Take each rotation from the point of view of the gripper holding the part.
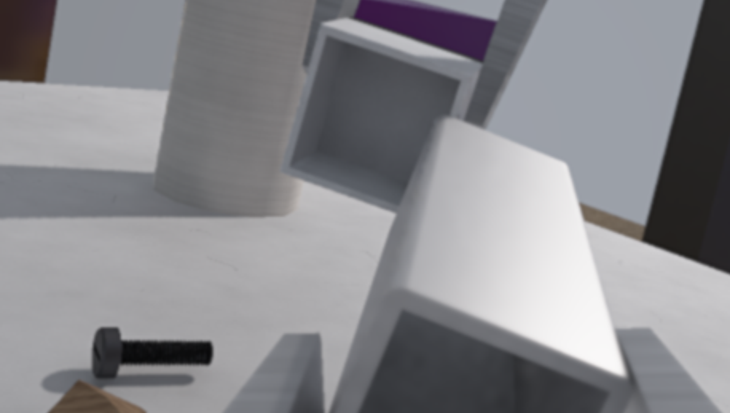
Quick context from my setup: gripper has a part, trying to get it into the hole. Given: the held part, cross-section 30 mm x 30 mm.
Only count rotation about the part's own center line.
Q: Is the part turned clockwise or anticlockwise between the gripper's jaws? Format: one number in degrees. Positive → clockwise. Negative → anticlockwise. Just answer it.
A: 23
